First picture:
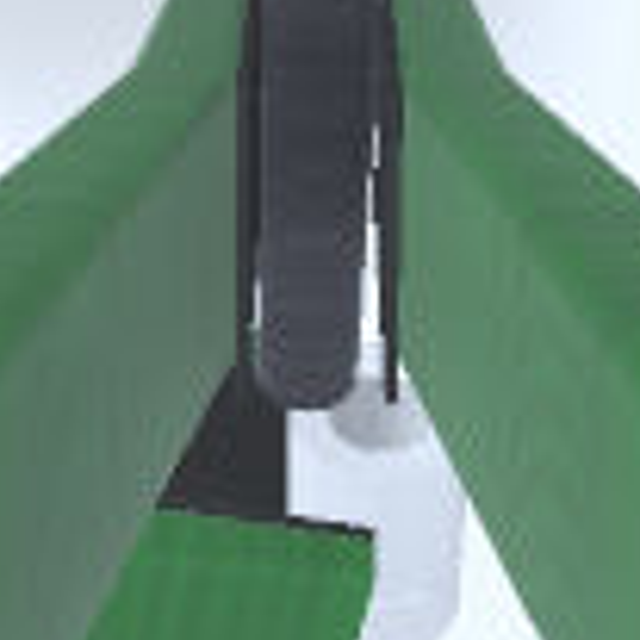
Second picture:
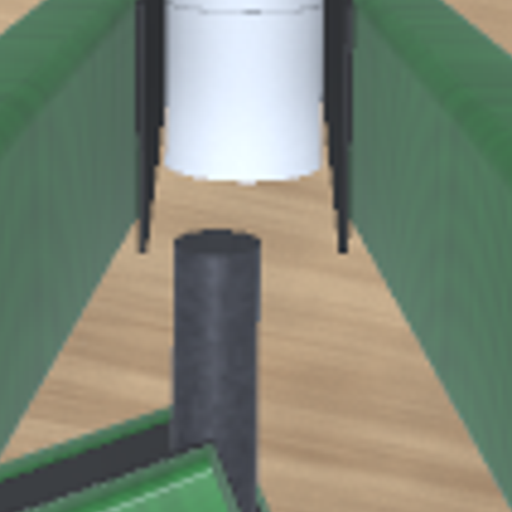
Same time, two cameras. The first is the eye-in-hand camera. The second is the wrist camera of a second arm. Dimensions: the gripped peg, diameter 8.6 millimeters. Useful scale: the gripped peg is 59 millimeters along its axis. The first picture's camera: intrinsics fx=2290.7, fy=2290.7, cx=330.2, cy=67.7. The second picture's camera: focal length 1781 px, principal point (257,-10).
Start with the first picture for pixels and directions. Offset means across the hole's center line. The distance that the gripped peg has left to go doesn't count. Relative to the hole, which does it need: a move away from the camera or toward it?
away
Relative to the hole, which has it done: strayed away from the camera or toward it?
toward
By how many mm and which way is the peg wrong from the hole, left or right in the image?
6.3 mm left
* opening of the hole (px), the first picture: (380,408)
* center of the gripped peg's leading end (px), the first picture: (306,373)
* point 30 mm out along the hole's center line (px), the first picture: (390,140)
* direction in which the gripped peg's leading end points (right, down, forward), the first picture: [-0.04, 0.78, 0.62]
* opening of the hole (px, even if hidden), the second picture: (243,163)
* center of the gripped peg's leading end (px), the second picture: (217,242)
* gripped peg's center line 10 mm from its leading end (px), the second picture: (215,340)
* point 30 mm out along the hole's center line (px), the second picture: (239,450)
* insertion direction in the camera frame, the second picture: [0.01, -0.99, -0.13]
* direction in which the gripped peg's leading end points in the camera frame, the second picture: [0.01, -0.99, -0.15]
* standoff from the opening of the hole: 6.4 mm
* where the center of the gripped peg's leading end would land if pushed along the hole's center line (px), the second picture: (217,177)
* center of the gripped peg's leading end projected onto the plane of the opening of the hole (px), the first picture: (306,426)
